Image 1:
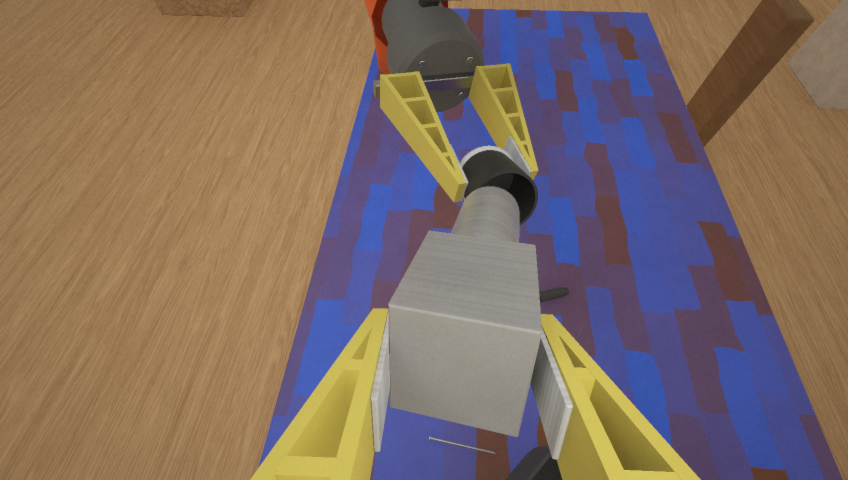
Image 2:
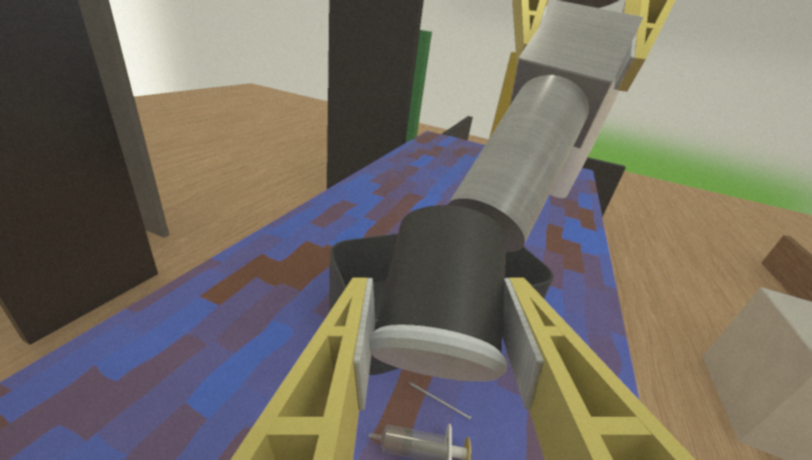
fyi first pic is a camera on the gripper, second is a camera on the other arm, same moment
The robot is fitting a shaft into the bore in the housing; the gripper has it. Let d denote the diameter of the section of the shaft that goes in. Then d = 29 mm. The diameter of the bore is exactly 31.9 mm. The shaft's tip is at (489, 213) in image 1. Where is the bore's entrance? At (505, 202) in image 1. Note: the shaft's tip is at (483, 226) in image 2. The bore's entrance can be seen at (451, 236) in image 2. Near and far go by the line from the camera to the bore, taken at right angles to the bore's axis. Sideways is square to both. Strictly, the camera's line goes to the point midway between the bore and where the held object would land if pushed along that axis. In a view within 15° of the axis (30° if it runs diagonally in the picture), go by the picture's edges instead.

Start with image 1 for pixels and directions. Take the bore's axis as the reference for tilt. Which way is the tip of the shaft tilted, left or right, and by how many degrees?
Right, 14 degrees
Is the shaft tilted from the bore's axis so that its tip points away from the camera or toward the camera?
Away
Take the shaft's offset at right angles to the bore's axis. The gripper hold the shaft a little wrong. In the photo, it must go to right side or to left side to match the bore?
Right side
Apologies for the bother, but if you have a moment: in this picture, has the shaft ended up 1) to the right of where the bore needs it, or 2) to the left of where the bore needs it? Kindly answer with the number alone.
2
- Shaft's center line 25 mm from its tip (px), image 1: (485, 234)
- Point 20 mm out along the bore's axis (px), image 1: (519, 219)
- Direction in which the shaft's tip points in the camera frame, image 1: [0.23, -0.42, 0.88]
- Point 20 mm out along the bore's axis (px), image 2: (458, 188)
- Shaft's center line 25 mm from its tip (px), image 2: (513, 174)
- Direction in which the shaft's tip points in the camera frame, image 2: [-0.52, 0.77, -0.37]
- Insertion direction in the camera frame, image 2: [-0.18, 0.84, -0.51]
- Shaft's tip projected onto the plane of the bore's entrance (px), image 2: (482, 244)
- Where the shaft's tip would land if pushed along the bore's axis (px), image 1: (486, 208)
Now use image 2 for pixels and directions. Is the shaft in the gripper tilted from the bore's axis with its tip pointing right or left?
Left
